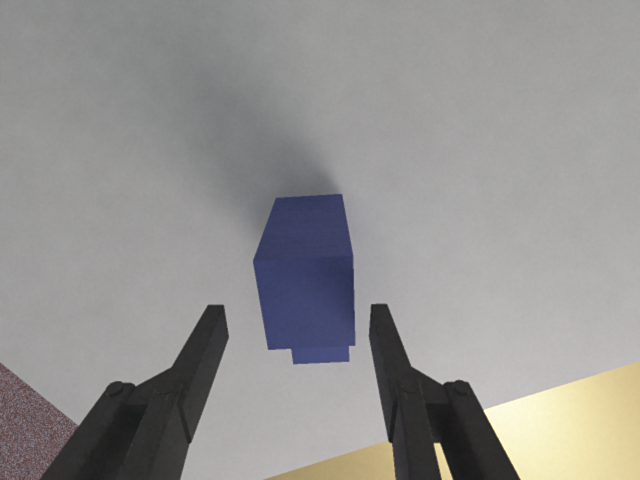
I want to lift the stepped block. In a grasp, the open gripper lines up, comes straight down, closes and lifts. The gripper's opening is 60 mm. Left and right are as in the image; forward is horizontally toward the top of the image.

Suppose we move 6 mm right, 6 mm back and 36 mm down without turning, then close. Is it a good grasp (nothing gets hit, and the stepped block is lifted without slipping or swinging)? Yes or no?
Yes
